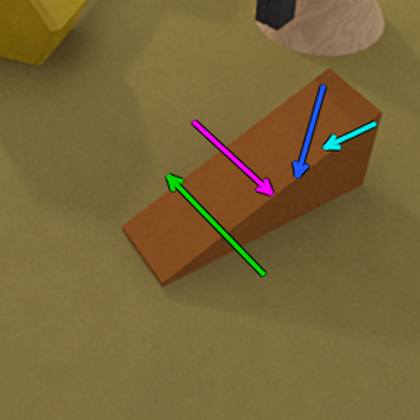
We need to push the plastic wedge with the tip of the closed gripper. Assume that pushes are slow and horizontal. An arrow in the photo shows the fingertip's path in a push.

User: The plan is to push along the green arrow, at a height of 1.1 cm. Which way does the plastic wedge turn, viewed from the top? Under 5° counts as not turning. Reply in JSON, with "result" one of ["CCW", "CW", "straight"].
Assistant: {"result": "CW"}
